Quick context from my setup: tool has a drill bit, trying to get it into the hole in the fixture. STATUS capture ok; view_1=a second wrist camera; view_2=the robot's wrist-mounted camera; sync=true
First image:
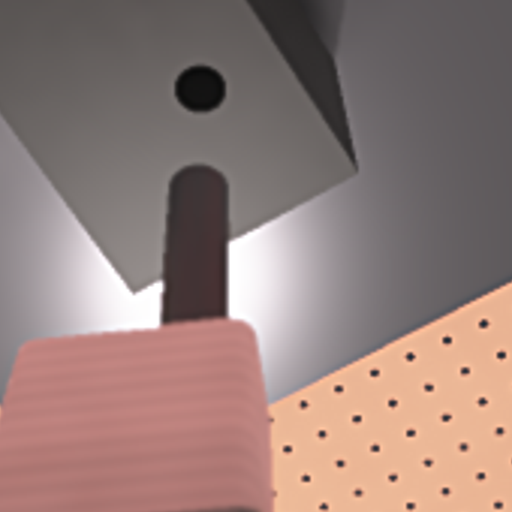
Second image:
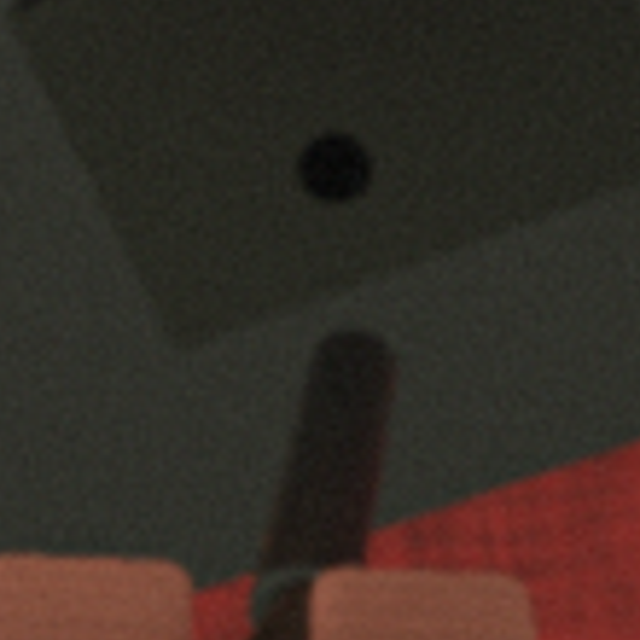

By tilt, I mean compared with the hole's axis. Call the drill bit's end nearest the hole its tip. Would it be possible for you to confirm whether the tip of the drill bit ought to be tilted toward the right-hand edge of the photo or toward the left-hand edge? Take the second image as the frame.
It ought to be tilted toward the left-hand edge.
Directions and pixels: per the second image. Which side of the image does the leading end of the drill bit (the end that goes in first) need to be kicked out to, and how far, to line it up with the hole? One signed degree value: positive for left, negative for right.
6°
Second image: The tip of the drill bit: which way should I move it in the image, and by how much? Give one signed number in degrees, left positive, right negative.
6°
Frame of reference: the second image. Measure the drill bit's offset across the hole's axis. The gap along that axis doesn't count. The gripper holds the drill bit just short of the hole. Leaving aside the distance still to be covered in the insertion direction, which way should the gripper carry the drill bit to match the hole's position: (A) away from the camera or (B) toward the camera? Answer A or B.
B
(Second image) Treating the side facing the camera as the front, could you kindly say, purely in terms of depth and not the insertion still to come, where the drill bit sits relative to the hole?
Behind it
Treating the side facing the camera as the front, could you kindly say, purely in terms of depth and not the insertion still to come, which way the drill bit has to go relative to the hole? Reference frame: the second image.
Toward the front
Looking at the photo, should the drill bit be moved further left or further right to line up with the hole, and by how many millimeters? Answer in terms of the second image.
Further left, 1.9 mm
